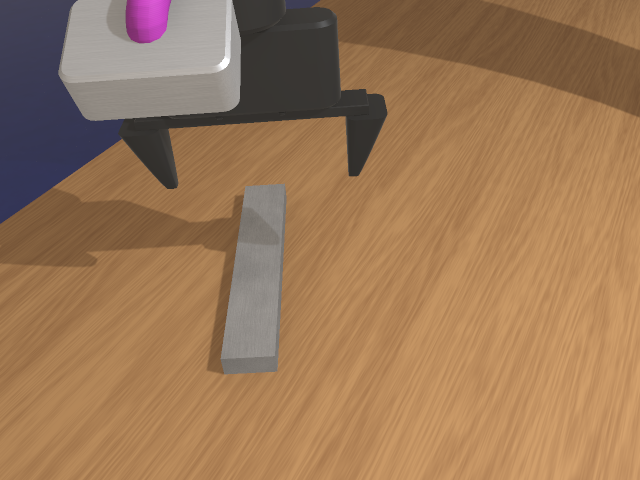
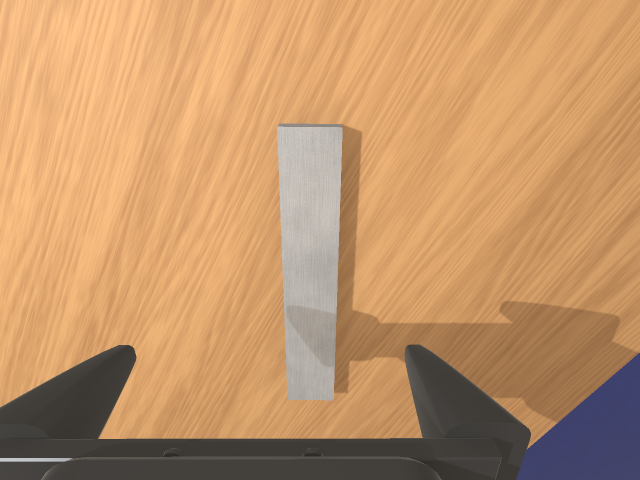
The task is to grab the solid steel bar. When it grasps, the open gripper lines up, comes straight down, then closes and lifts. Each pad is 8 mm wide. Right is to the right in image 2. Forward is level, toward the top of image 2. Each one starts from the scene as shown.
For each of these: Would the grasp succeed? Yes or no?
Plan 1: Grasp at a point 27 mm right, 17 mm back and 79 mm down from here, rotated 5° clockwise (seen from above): Yes
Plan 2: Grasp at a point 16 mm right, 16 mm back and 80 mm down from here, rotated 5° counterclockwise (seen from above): Yes
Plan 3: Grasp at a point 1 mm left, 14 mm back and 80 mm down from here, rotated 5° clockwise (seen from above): Yes
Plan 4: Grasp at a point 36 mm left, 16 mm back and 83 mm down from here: No
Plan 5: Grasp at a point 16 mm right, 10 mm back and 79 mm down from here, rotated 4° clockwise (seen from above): Yes
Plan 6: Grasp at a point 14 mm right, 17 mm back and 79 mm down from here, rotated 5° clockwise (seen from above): Yes
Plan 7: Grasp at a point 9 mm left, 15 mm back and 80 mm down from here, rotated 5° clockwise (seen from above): Yes
